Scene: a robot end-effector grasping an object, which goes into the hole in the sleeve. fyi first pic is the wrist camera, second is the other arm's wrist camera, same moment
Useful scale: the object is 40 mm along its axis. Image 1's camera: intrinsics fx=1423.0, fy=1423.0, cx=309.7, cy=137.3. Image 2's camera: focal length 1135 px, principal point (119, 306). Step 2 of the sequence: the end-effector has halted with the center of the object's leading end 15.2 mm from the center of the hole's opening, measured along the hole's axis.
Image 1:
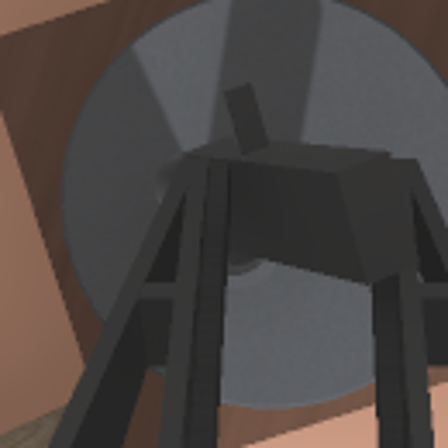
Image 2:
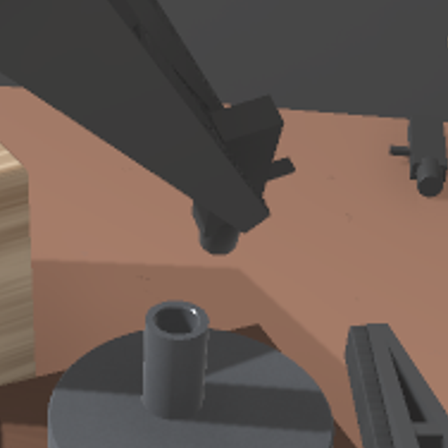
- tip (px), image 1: (184, 185)
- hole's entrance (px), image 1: (233, 238)
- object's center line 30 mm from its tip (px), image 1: (321, 208)
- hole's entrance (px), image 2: (177, 319)
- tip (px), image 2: (218, 238)
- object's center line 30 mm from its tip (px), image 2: (238, 152)
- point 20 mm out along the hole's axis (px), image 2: (182, 230)
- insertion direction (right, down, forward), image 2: [-0.01, 0.80, 0.60]
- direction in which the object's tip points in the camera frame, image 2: [-0.03, 0.41, 0.91]
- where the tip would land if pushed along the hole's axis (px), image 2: (212, 304)
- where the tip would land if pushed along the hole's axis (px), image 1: (196, 176)

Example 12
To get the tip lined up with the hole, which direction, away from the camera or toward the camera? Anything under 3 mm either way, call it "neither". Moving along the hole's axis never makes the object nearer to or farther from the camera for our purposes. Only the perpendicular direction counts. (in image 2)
toward

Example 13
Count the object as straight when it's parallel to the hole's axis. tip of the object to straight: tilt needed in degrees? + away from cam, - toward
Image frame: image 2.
-29°

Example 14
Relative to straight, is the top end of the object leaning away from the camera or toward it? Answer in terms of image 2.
It leans 29 degrees toward the camera.

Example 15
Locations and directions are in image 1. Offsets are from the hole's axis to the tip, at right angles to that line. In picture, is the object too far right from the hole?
No
